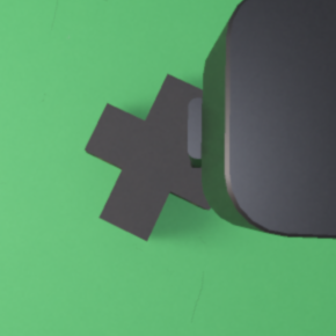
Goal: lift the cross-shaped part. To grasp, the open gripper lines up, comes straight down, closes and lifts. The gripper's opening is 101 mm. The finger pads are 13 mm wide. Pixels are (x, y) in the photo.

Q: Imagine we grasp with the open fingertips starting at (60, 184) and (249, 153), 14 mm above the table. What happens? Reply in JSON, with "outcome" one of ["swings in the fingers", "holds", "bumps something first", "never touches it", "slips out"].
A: {"outcome": "holds"}
